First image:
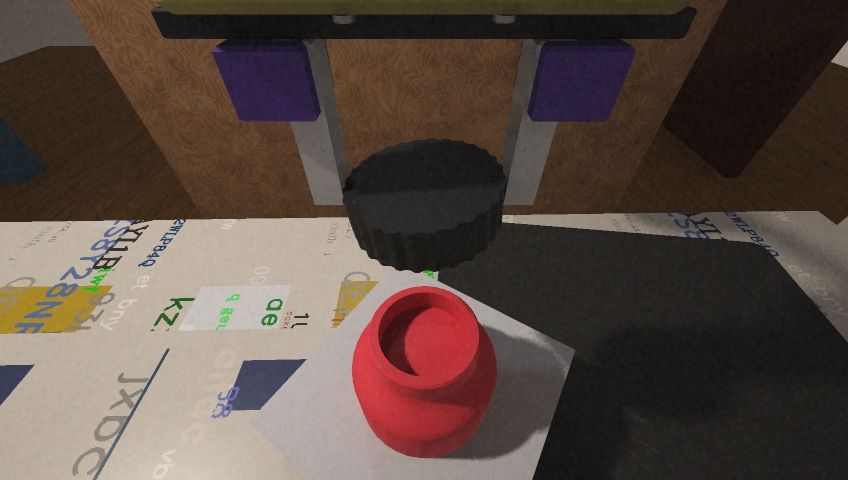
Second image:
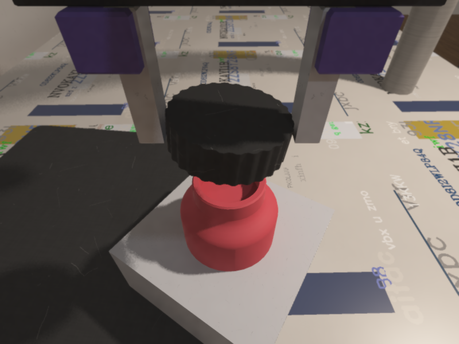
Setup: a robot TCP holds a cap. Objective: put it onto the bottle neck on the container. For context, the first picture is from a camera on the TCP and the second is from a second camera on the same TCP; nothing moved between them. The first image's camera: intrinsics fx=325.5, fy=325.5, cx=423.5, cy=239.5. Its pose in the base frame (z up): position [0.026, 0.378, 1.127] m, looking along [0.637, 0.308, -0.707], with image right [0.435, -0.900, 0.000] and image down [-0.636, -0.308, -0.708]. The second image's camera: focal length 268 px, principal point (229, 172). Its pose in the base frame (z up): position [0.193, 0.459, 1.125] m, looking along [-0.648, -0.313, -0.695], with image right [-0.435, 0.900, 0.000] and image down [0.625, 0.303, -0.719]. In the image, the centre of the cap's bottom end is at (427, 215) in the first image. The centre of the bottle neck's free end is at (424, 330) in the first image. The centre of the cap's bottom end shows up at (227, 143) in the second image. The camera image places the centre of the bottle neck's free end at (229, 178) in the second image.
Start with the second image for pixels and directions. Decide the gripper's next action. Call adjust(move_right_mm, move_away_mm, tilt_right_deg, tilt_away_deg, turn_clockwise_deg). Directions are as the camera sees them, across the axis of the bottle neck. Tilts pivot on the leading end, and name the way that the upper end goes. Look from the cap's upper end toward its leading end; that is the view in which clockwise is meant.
adjust(1.0, 20.6, -6, 0, 0)
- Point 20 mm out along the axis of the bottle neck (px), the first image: (424, 302)
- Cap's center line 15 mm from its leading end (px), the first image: (422, 180)
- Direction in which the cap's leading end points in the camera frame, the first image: [0.11, 0.71, 0.70]
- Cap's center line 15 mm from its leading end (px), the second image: (230, 114)
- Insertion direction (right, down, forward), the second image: [0.00, 0.72, 0.69]
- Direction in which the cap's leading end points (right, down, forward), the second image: [-0.11, 0.71, 0.69]
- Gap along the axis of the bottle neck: 44.1 mm
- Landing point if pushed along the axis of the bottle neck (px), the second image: (227, 204)
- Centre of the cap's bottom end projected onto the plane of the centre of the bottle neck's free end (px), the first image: (426, 289)
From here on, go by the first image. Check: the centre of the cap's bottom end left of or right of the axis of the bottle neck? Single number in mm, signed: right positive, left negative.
0.7
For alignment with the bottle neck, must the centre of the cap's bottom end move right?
No
